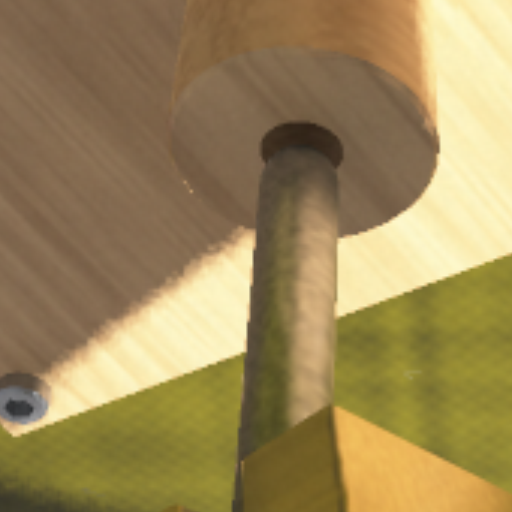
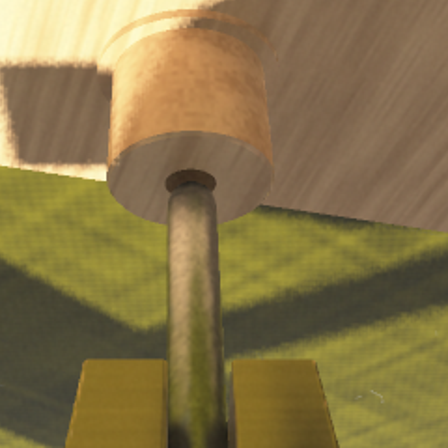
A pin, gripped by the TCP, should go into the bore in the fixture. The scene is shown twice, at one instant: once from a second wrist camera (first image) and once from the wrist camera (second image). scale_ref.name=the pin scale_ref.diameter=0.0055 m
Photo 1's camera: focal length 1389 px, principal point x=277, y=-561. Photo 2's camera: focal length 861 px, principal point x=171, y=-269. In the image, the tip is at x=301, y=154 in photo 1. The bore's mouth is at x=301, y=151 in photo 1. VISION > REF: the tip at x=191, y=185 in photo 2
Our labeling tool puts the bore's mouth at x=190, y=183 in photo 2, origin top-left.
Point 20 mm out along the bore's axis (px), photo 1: x=284, y=457
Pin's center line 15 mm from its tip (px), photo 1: x=289, y=373
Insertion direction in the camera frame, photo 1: [0.06, -0.41, 0.91]
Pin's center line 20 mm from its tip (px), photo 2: x=196, y=391
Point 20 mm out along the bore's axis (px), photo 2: x=194, y=390
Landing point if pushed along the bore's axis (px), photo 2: x=191, y=183
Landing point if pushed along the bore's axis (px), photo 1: x=301, y=152
